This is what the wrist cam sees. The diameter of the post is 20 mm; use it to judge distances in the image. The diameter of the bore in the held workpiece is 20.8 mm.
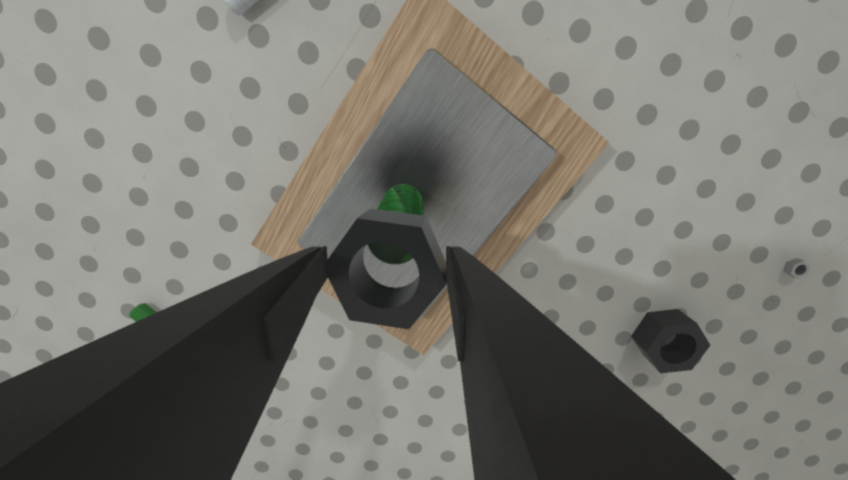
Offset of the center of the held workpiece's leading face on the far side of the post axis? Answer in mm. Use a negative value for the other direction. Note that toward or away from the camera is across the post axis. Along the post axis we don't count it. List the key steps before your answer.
Leading end at (393, 258), post at (394, 238)
Gap along the axis ≈ 1.9 mm
Pushed straight on, it lands at (394, 256)
Its miss has a component of 17.5 px to the far side
Scale that way ≈ 2.78 px/mm
Offset = 17.5 / 2.78 = 6.3 mm
So: +6.3

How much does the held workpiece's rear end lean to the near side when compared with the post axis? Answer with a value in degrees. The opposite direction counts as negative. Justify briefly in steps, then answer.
Leading end at (393, 258)
10 mm back along its center line: (388, 268)
If it were straight, that would be at (391, 269)
The difference has a component of 1.0 px to the near side
At about 2.98 px/mm, that's 1.0 / 2.98 = 0.3 mm
Its rear end leans asin(0.3 / 10) = 2° that way, so its leading end points to the far side
So: +2

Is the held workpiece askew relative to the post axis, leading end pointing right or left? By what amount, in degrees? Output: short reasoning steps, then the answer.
Leading end at (393, 258)
10 mm back along its center line: (388, 268)
If it were straight, that would be at (391, 269)
The difference has a component of 3.2 px left
At about 3.22 px/mm, that's 3.2 / 3.22 = 1.0 mm
Its rear end leans asin(1.0 / 10) = 6° that way, so its leading end points right
So: Right, 6°

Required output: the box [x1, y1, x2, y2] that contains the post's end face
[367, 212, 421, 263]

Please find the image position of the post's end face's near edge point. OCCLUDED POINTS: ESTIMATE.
(400, 213)

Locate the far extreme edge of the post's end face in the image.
(388, 263)

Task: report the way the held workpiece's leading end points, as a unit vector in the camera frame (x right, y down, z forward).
[0.09, -0.25, 0.96]

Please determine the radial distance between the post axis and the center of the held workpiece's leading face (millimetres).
6.4 mm
